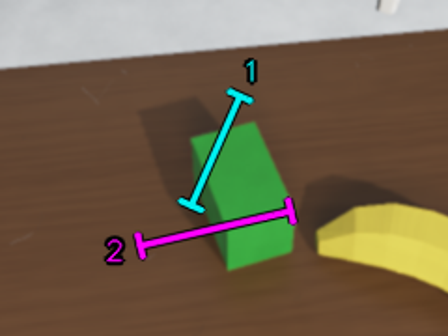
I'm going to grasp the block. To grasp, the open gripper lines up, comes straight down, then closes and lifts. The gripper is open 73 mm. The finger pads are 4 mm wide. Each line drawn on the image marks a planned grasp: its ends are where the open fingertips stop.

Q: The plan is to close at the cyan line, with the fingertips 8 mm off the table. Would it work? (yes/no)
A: no
